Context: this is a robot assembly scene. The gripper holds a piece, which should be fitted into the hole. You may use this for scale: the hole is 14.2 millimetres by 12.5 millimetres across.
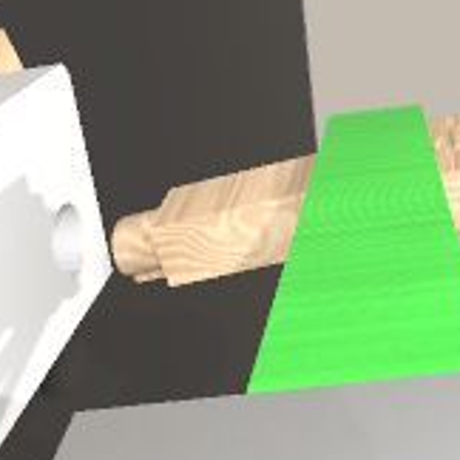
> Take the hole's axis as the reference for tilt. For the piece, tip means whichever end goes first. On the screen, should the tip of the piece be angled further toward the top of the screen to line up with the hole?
Yes
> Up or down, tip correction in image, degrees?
Up 4.4°
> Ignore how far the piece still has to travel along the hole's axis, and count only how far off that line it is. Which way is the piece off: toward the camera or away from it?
Away from the camera, 3.3 mm.
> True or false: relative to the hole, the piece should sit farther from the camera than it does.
False
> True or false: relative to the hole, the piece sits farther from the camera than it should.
True
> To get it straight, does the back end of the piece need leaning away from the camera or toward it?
Away from the camera
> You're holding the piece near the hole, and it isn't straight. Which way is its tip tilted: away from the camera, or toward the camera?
away
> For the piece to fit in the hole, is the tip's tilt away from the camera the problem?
Yes
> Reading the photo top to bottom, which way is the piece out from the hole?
Toward the bottom
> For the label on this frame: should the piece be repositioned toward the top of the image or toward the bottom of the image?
Top
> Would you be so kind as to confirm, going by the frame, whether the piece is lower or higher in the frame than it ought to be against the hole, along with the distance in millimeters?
Lower, 3.2 mm
